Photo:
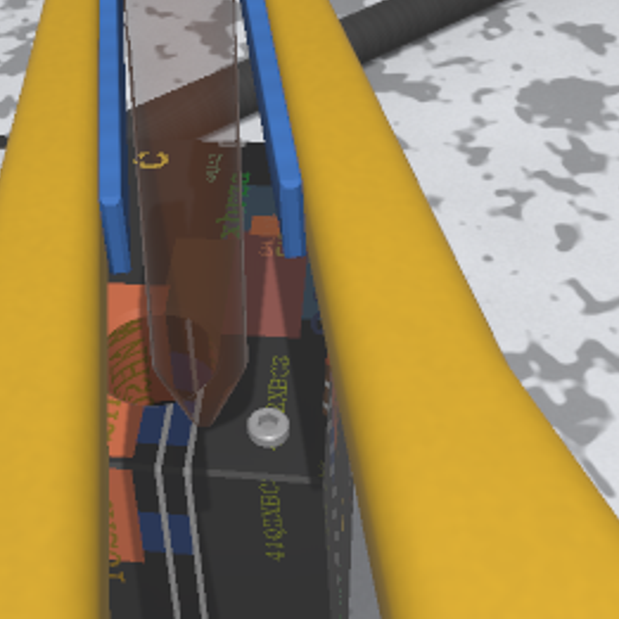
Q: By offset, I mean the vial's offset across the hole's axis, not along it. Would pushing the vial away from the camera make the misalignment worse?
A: No

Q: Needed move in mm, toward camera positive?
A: -10.7 mm

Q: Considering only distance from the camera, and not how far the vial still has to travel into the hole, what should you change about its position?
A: Move it farther from the camera

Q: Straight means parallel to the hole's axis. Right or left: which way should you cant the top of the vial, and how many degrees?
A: Left, 2 degrees

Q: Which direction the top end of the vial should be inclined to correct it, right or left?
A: It should be inclined to the left.

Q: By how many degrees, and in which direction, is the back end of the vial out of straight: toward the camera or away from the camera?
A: 2°, toward the camera

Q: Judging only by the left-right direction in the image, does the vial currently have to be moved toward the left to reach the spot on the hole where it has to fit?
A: Yes

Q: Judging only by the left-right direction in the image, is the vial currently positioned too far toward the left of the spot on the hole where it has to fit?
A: No
